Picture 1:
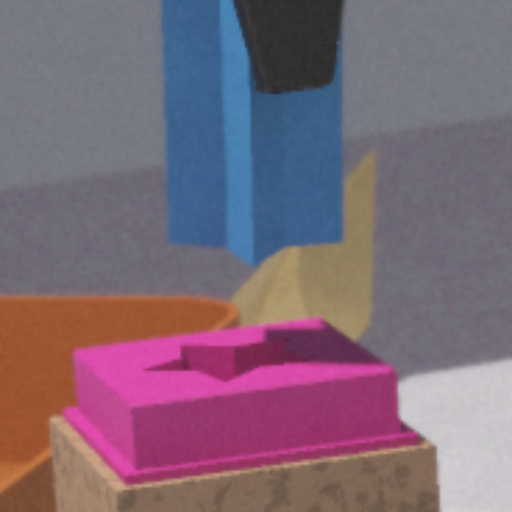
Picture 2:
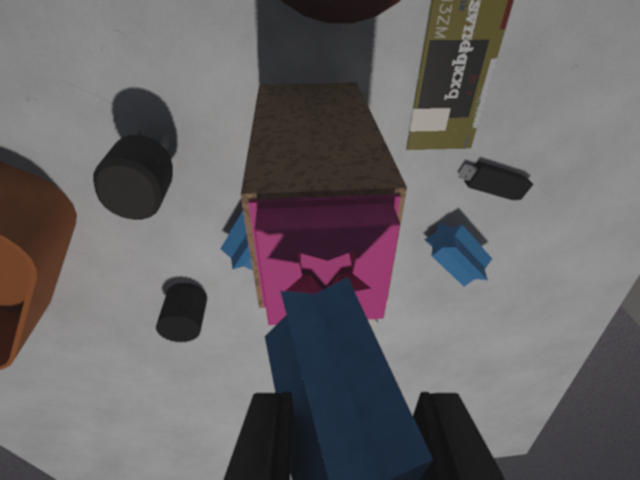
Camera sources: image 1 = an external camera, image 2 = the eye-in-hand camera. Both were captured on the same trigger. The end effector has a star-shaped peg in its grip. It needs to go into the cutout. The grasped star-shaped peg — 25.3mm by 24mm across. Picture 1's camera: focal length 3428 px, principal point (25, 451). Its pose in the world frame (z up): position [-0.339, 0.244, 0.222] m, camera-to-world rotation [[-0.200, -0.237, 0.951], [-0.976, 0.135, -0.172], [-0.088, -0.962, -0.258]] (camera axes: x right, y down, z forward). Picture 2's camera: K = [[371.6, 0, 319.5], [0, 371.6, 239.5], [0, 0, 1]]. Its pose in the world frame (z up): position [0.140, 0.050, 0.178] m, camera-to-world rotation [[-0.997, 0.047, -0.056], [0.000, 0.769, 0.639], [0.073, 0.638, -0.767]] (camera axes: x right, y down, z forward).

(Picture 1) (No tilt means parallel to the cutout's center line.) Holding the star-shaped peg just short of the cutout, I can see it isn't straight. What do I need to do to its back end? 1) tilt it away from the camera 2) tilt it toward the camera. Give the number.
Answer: 1
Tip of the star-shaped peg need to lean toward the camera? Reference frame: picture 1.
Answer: Yes
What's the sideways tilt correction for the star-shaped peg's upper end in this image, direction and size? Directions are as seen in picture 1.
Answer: Left, 3°
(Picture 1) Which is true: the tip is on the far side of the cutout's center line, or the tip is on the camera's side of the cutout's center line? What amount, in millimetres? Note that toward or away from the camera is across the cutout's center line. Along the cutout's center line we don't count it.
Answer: 6.1 mm to the far side
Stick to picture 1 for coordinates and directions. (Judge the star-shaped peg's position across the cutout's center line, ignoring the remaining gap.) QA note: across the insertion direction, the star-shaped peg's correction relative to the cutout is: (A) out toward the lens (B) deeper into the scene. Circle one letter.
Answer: A
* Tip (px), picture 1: (257, 232)
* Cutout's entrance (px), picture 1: (230, 358)
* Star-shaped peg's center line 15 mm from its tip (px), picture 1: (255, 136)
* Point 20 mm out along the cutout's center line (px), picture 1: (220, 225)
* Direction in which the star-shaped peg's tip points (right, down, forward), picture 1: [0.05, 0.90, 0.44]
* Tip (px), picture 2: (315, 314)
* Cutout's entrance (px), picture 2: (327, 280)
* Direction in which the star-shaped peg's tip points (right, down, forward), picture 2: [-0.27, -0.62, 0.74]
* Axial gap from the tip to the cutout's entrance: 17.3 mm
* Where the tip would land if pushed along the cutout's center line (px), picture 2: (311, 264)
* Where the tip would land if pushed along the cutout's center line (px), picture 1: (265, 346)
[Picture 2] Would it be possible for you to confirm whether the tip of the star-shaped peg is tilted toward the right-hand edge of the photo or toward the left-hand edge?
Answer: It is tilted toward the left-hand edge.
